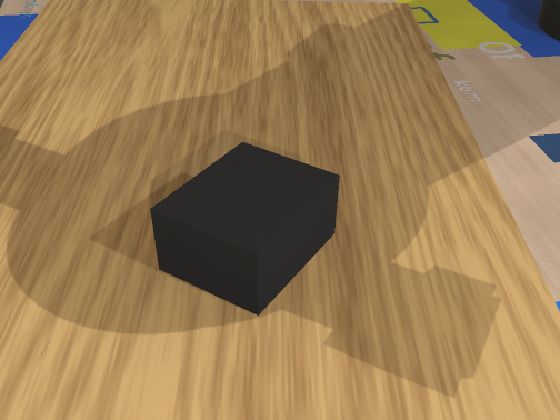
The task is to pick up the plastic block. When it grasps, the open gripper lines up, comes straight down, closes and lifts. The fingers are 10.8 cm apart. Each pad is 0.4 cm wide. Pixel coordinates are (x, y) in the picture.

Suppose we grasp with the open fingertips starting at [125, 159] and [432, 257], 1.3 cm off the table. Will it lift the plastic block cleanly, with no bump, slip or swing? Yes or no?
Yes
